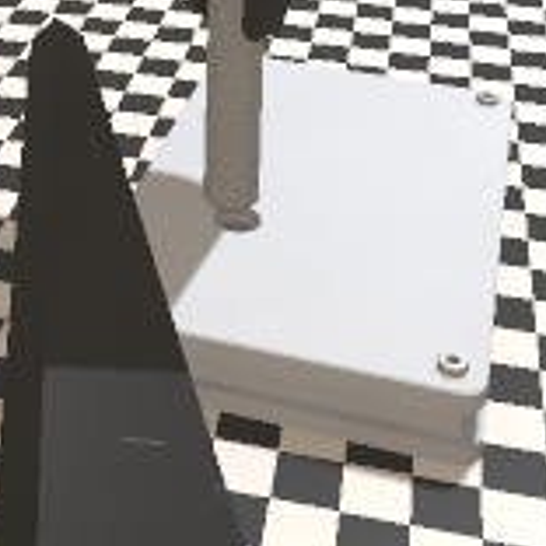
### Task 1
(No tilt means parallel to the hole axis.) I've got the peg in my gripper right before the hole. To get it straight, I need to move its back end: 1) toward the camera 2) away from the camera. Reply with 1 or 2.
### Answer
1

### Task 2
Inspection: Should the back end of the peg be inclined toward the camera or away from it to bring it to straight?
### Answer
The back end should be inclined 5° toward the camera.

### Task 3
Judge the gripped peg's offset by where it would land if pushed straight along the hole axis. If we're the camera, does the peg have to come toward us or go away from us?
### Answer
away from us

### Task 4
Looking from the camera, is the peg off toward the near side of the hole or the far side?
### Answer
Near side

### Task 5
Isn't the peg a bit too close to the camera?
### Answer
Yes

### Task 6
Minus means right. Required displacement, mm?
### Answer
-1.2 mm

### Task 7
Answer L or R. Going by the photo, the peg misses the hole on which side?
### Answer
L
